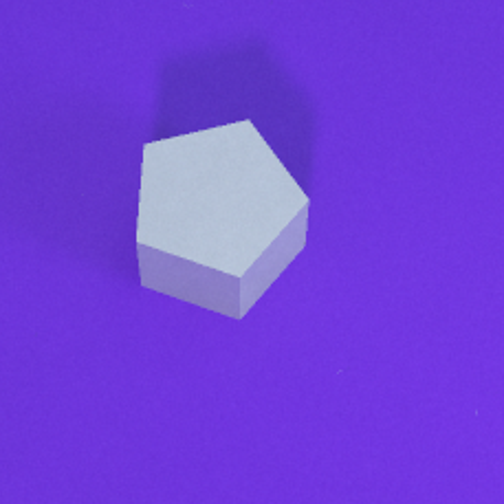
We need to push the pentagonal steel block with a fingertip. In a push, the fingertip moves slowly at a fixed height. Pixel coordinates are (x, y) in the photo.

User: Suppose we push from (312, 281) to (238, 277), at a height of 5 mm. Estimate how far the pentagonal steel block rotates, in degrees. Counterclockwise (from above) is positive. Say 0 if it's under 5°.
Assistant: -27
